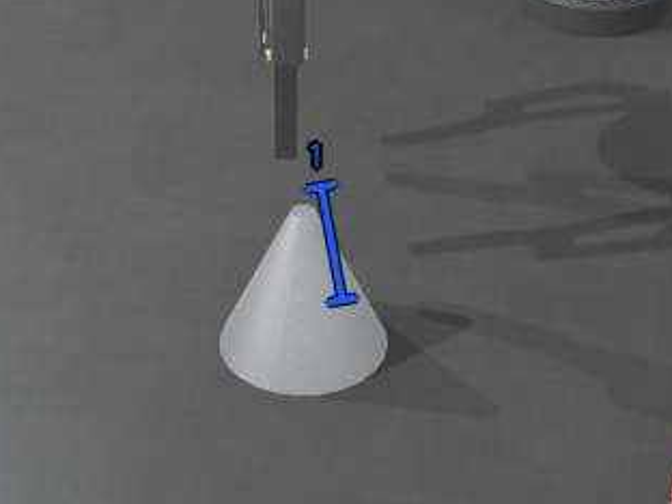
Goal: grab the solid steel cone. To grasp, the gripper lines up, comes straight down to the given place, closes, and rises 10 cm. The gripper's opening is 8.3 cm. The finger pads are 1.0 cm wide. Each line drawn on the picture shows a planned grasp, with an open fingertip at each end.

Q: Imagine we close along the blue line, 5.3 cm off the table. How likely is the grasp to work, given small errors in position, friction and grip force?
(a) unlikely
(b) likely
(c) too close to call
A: a
